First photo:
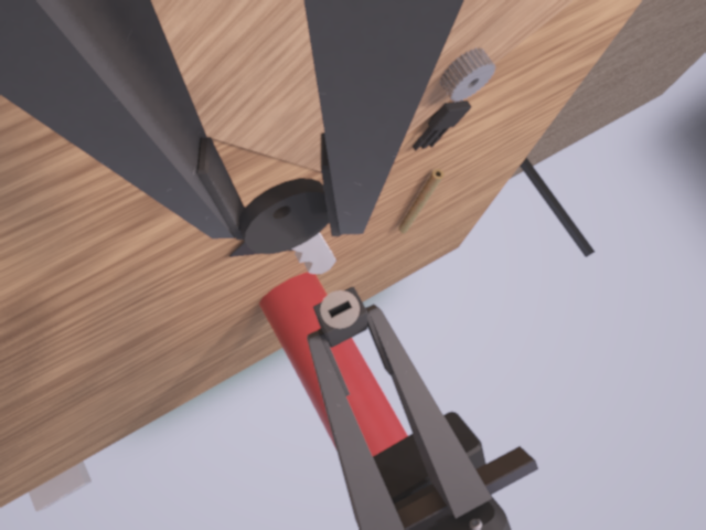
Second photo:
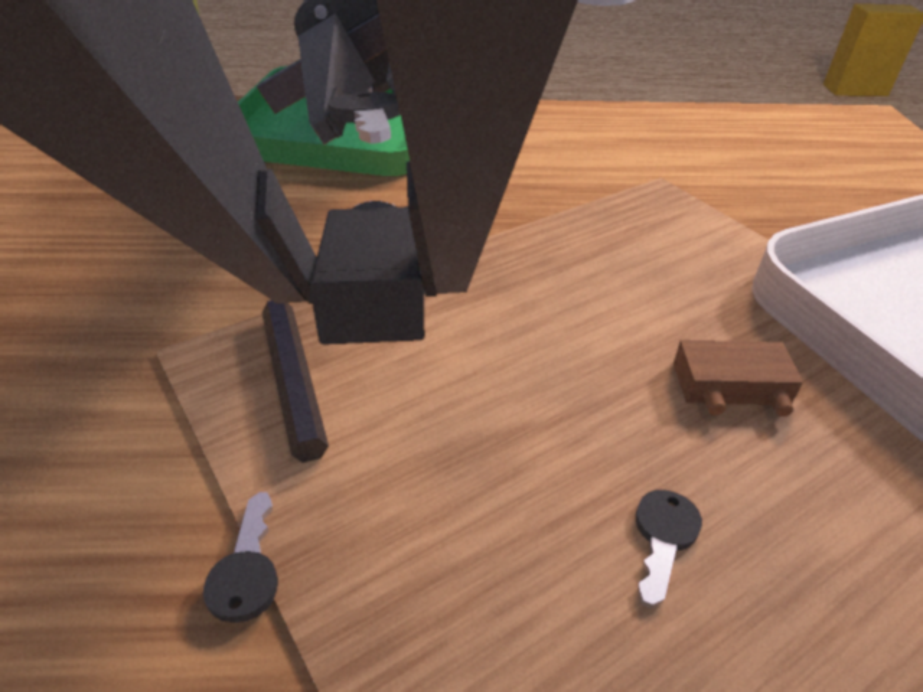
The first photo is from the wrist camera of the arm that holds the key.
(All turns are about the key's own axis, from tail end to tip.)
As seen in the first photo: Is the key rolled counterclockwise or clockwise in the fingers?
counterclockwise
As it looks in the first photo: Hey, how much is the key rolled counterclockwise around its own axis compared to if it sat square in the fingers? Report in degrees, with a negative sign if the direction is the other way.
26
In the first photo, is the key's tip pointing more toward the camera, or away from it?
away
